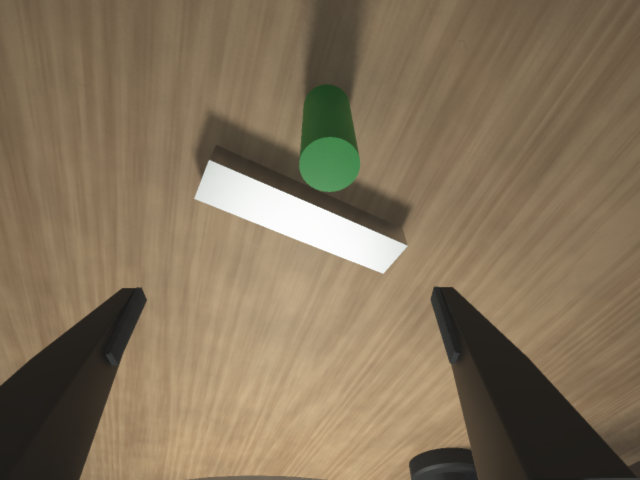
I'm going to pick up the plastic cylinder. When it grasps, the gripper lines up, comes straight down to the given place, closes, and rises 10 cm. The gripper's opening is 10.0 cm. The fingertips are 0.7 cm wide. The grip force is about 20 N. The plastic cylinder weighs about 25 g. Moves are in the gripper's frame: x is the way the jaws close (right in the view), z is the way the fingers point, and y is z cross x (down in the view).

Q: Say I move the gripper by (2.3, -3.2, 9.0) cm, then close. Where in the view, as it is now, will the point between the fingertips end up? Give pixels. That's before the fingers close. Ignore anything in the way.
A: (345, 106)

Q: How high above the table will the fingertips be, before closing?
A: 1.5 cm

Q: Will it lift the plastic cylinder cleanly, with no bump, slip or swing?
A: Yes
